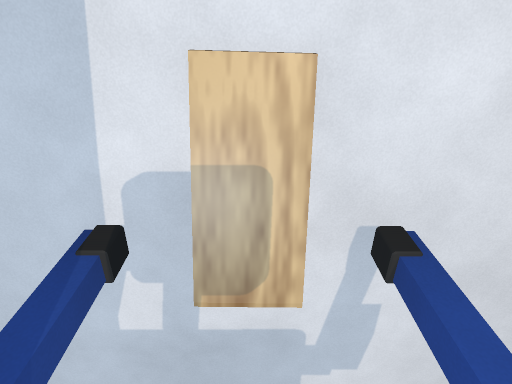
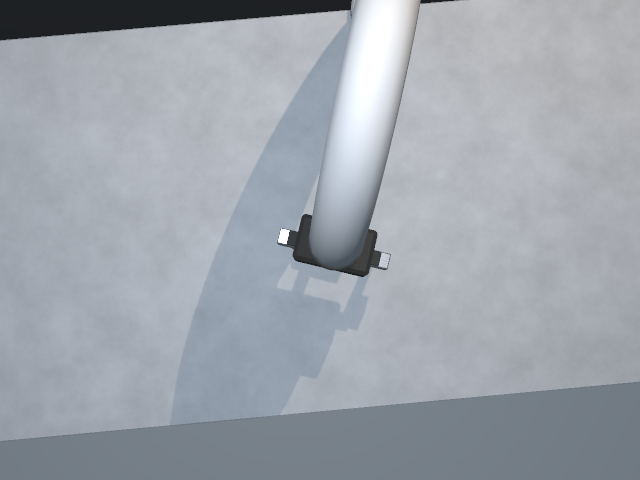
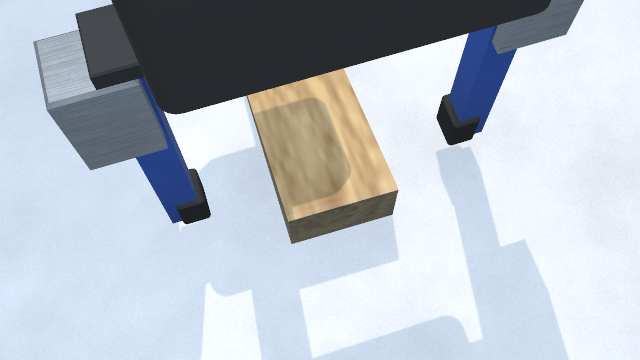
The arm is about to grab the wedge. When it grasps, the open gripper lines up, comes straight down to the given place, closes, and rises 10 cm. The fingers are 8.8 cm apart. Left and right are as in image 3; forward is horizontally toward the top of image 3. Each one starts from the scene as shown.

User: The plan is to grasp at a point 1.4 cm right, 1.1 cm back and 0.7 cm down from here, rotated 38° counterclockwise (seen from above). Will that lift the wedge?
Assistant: No.

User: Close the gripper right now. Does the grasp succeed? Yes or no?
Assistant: Yes

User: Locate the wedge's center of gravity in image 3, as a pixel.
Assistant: (317, 147)

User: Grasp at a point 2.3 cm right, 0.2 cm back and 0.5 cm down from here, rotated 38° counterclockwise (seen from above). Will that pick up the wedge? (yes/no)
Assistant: no

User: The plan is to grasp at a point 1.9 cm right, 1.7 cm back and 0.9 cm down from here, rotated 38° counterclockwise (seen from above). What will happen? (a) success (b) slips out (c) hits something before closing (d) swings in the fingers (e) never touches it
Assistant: b

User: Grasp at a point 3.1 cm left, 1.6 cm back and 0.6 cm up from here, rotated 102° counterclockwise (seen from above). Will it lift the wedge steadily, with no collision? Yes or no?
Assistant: No

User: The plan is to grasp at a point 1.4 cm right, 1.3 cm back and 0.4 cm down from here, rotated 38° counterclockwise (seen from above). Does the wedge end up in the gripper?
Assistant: No

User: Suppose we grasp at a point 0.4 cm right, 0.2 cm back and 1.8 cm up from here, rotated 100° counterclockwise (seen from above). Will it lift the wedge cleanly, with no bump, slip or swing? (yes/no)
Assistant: no

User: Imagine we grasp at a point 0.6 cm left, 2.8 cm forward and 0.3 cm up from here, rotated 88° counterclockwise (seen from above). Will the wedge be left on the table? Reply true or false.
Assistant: true

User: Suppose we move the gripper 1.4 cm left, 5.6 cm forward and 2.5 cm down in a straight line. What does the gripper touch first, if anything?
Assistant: The table

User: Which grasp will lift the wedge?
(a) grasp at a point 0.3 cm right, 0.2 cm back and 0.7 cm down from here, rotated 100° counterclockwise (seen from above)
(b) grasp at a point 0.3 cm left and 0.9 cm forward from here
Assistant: (b)

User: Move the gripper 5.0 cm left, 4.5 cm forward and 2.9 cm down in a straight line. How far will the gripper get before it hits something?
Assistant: About 3.1 cm
